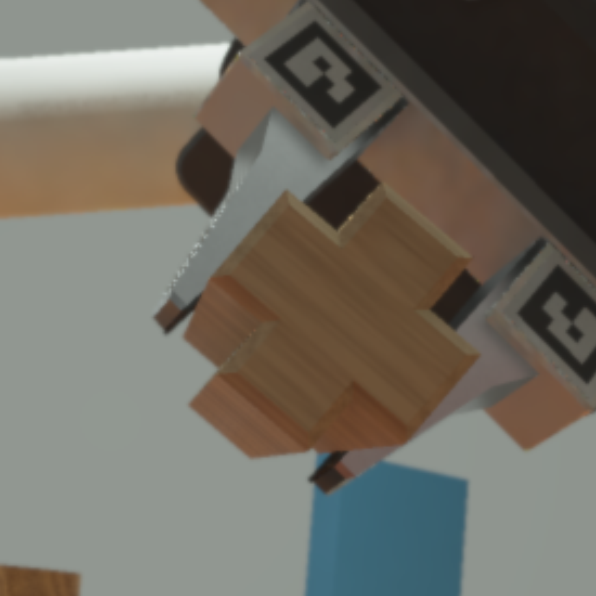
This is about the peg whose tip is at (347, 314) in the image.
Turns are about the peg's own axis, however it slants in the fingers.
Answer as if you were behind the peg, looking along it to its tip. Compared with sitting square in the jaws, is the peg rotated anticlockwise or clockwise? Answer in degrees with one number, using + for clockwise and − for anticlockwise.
5
